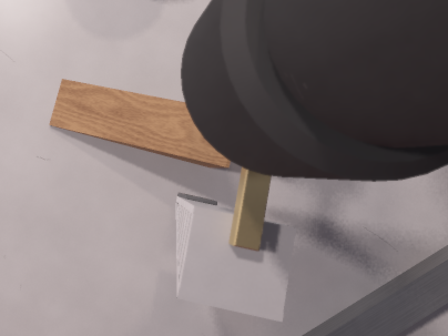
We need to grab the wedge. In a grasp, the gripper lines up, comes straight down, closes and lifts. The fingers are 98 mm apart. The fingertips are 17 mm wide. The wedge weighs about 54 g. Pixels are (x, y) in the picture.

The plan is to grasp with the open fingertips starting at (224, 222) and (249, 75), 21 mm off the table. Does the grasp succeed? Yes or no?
No
